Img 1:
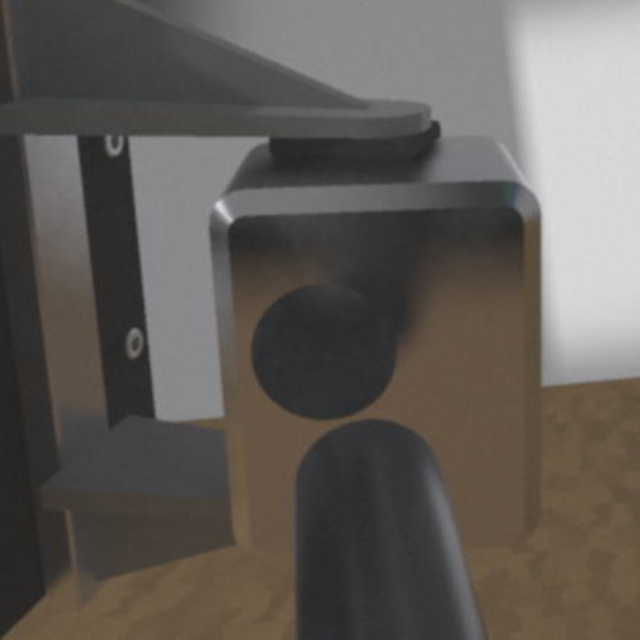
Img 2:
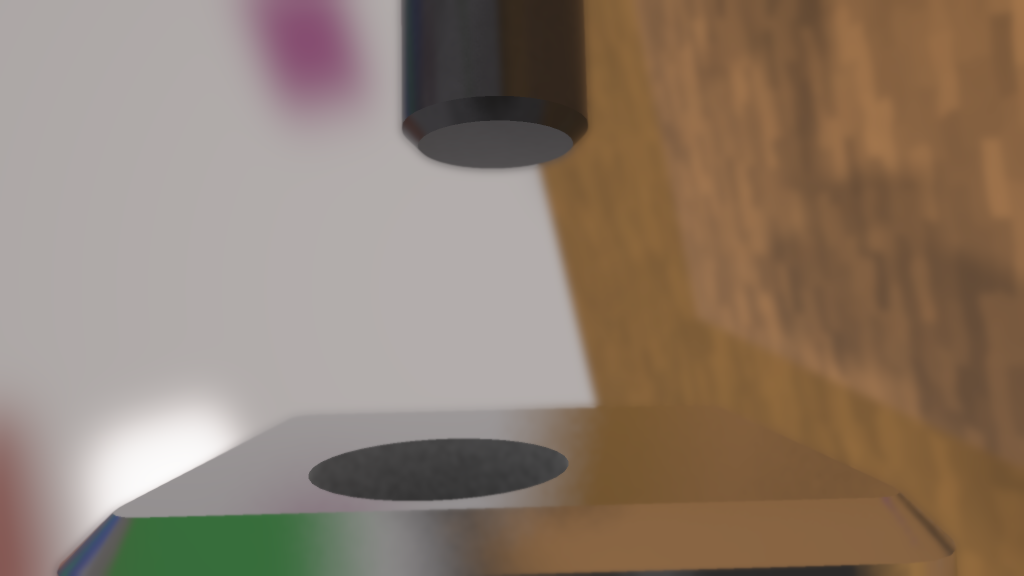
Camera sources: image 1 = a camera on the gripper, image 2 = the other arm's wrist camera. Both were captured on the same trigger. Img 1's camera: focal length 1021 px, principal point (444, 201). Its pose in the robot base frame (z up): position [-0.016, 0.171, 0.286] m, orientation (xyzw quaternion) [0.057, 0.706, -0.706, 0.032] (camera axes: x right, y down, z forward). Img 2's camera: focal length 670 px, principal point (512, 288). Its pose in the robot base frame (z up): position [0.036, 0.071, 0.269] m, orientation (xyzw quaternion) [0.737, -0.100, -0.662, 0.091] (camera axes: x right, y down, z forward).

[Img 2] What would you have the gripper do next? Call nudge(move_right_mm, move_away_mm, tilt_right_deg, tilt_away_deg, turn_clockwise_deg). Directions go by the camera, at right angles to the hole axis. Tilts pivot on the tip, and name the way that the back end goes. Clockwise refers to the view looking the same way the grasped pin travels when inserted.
nudge(-4.0, -4.4, 0, -5, 0)
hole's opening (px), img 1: (324, 353)
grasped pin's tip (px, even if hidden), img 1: (367, 480)
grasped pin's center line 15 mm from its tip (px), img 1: (382, 582)
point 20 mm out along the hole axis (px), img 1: (313, 442)
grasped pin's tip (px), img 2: (495, 147)
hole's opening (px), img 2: (441, 463)
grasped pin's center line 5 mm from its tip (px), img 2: (494, 78)
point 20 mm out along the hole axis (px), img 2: (434, 138)
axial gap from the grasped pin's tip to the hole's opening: 20.4 mm
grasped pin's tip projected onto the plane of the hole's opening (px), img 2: (502, 446)
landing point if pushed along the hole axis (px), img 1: (369, 383)
